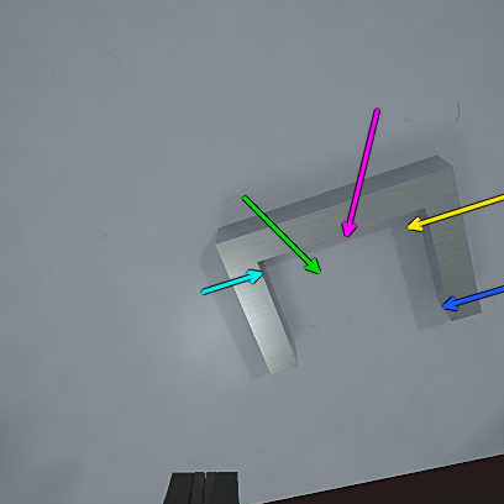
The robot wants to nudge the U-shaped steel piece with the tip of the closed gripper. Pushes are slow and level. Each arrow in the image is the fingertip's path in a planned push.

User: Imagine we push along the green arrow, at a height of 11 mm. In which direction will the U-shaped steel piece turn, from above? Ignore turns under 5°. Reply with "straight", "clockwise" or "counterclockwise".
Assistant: counterclockwise
